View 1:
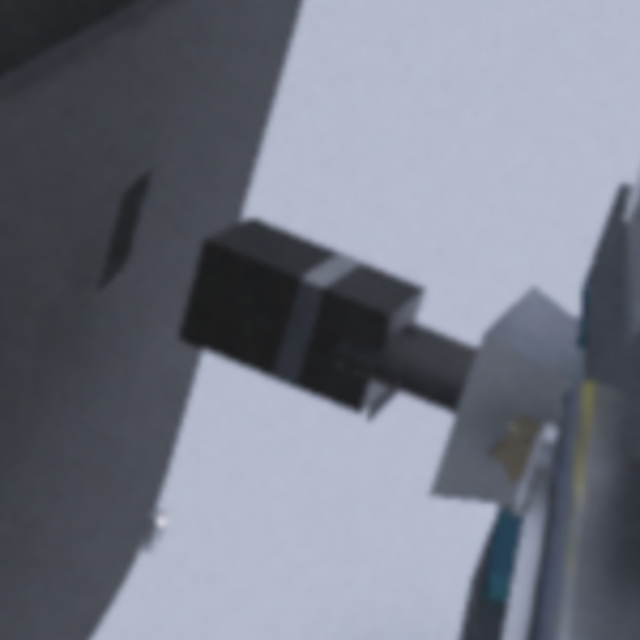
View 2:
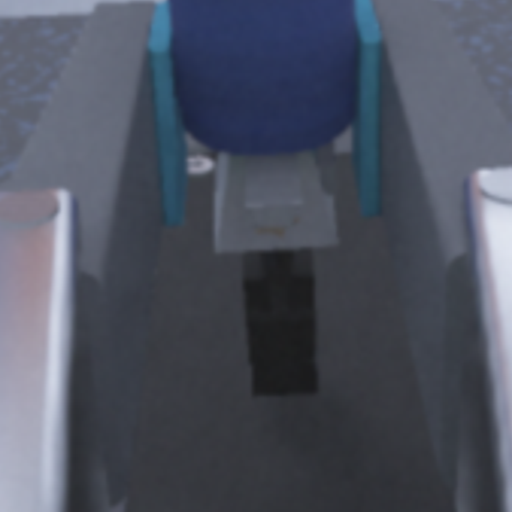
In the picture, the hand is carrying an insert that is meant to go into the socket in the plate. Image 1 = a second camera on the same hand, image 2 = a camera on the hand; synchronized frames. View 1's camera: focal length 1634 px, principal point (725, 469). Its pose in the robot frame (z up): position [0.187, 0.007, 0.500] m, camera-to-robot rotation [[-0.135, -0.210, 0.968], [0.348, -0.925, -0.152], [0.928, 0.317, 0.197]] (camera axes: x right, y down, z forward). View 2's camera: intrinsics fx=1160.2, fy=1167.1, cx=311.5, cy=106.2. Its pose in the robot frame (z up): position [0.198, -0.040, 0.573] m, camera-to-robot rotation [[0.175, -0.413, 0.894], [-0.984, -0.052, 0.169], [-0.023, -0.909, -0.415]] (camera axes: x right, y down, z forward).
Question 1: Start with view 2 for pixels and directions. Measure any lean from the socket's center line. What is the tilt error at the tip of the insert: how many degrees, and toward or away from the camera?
11.5° away from the camera
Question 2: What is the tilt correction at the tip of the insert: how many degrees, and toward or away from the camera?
11.5° toward the camera
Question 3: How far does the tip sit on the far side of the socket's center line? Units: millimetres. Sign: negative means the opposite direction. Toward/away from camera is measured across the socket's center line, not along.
-3
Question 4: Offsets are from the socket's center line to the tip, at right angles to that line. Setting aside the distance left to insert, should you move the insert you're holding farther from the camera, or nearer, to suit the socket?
Farther
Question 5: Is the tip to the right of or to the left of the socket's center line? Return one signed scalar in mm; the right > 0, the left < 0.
0
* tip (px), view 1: (213, 275)
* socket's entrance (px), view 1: (125, 232)
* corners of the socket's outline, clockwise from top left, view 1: (122, 195), (154, 165), (128, 266), (95, 302)
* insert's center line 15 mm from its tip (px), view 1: (391, 349)
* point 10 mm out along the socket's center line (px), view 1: (250, 275)
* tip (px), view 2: (282, 339)
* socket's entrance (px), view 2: (284, 373)
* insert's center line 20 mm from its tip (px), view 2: (275, 222)
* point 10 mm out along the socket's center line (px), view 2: (282, 310)
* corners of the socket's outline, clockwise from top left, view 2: (250, 354), (316, 350), (320, 392), (251, 396)
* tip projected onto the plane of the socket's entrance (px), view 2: (284, 387)
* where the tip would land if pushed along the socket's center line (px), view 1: (114, 242)
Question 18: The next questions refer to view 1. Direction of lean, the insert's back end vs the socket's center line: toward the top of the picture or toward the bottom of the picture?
down
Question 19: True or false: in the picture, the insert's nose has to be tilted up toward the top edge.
False
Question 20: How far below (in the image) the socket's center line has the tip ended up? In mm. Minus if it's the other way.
1
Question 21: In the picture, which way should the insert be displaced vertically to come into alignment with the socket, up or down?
Up
